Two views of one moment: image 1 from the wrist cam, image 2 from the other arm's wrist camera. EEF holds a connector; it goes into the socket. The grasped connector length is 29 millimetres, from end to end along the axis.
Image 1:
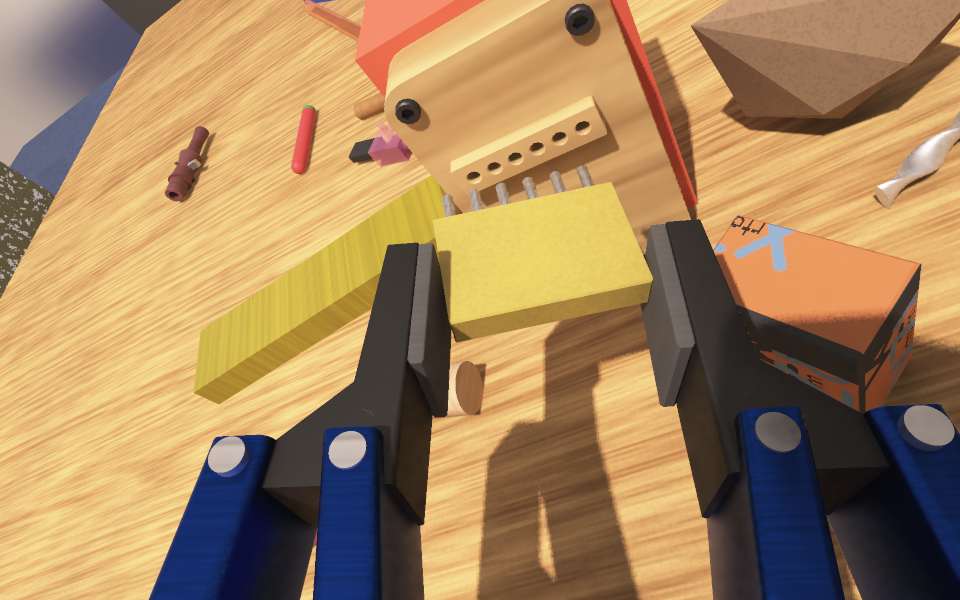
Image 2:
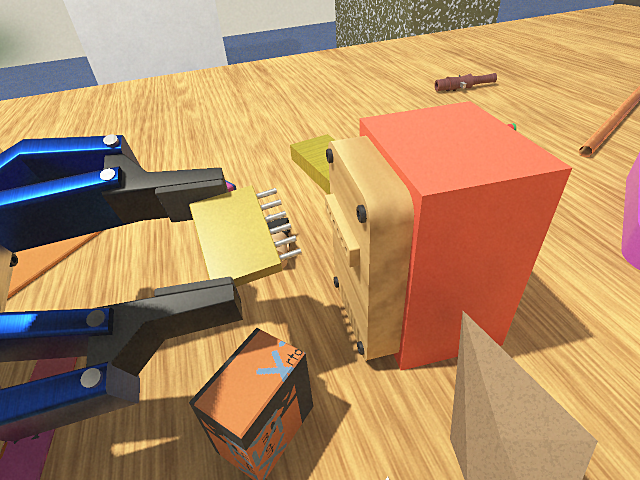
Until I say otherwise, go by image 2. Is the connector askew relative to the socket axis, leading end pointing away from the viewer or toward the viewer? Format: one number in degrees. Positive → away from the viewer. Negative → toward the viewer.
2
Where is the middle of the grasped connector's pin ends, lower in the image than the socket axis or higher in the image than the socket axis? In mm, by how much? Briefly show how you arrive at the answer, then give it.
Leading end at (288, 219), socket at (336, 228)
Gap along the axis ≈ 16.3 mm
Pushed straight in, it lands at (335, 210)
Its miss has a component of 17.8 px toward the top of the picture
Scale that way ≈ 2.89 px/mm
Offset = 17.8 / 2.89 = 6.2 mm
=> Higher, 6.2 mm
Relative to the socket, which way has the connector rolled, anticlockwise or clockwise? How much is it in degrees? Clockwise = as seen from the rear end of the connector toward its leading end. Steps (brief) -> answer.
Across its leading end, its midline runs from (275, 189) to (301, 253)
Matched to the socket, that would run from (278, 199) to (299, 243)
So it's rolled about 22° clockwise
=> Clockwise, 22 degrees
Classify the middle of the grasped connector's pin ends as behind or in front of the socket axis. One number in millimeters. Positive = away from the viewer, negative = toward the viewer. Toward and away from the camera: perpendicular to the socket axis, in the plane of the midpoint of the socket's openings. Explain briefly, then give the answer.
Image 2: leading end at (288, 219), socket at (336, 228)
Image 1: leading end at (514, 183), socket at (526, 154)
Let g be the gap along the axis, d the offset away from image 2's camera, and s the offset downward in image 2
s ≈ -6.2 mm
In image 2 it looks 15.2 mm out along the axis: 0.98 g + 0.18 d = 15.2
In image 1 it looks 5.0 mm out along the axis: 0.64 g + 0.65 d + 0.41 s = 5.0
Solving: g = 16.3 mm, d = -4.5 mm
=> -4.5
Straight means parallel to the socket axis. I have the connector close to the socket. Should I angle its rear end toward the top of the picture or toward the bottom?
Top
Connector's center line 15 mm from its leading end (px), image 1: (532, 244)
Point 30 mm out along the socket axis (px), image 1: (539, 263)
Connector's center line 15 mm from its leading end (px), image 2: (244, 233)
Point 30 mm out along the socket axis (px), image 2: (251, 245)
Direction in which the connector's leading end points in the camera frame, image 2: [0.93, -0.32, 0.17]
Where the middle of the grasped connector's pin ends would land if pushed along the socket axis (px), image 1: (509, 128)
